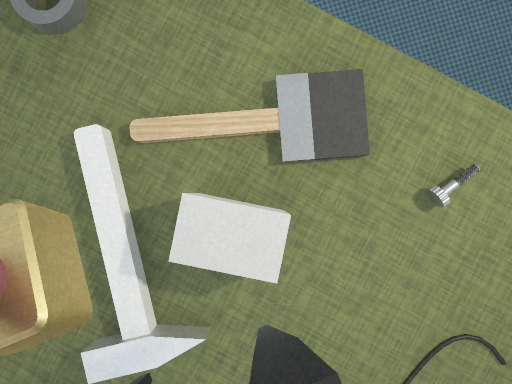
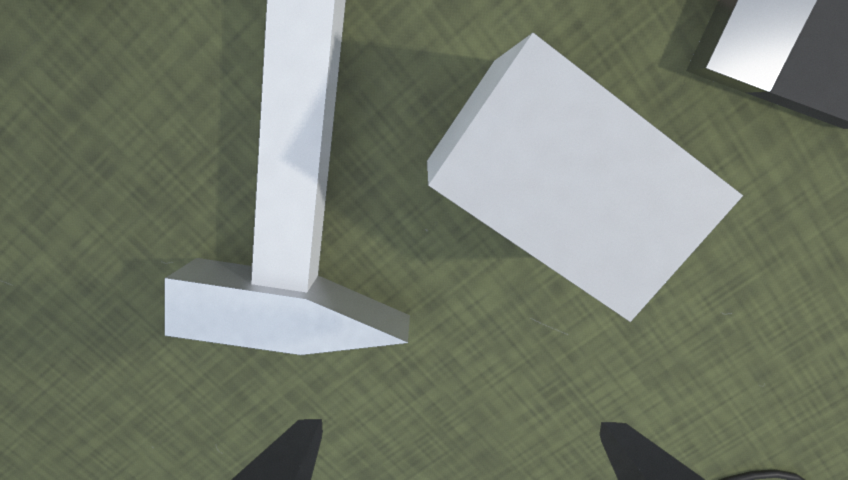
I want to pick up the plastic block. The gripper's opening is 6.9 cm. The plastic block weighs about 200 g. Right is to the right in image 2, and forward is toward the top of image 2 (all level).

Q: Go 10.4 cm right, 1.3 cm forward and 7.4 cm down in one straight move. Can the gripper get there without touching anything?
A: No
